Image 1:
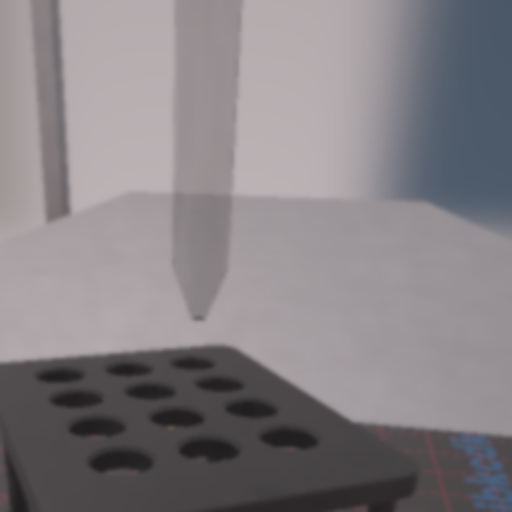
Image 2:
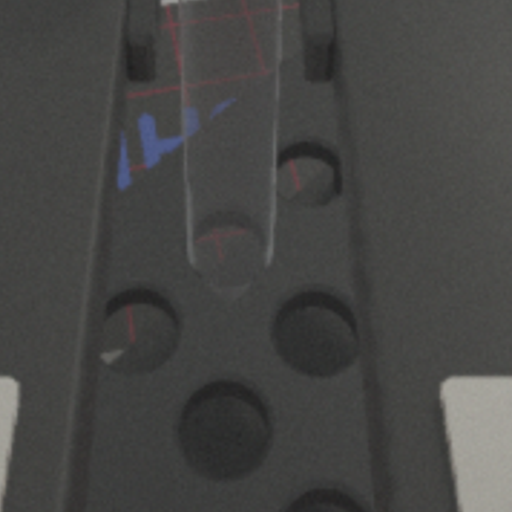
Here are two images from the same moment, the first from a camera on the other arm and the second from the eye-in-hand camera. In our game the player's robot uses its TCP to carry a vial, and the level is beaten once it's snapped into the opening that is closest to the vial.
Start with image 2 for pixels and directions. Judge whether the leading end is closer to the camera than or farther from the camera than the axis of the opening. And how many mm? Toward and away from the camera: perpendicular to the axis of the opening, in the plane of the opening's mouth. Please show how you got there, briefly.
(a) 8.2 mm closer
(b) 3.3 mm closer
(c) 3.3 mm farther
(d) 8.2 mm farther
Image 2: leading end at (230, 290), opening at (224, 424)
Image 1: leading end at (198, 319), opening at (209, 447)
Let g be the gap along the axis, d the offset away from image 2's camera, and s the offset to the right in image 2
s ≈ 0.7 mm
In image 2 it looks 12.9 mm out along the axis: 0.43 g + 0.9 d - 0.01 s = 12.9
In image 1 it looks 21.9 mm out along the axis: 0.92 g + 0.14 d + 0.37 s = 21.9
Solving: g = 23.0 mm, d = 3.3 mm
=> c

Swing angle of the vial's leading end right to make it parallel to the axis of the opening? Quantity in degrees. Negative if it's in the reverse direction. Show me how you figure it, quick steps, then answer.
Leading end at (230, 290)
30 mm back along its center line: (230, 116)
If it were straight, that would be at (230, 116)
The difference has a component of 0.0 px left
At about 9.99 px/mm, that's 0.0 / 9.99 = 0.0 mm
Its tail end leans asin(0.0 / 30) = 0° that way
=> 0

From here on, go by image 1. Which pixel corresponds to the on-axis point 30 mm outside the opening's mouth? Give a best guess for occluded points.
(216, 280)

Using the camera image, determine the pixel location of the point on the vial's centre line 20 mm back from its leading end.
(202, 191)

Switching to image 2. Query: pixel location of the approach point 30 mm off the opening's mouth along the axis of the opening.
(223, 283)

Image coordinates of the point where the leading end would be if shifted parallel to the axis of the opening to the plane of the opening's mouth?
(230, 397)

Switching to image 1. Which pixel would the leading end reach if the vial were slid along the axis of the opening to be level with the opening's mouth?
(194, 443)

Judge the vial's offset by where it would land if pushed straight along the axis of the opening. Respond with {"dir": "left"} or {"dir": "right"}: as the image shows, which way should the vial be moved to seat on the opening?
{"dir": "right"}

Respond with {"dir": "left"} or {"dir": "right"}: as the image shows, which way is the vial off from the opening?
{"dir": "left"}

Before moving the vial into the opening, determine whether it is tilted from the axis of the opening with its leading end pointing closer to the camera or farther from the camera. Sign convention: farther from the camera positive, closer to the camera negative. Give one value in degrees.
0
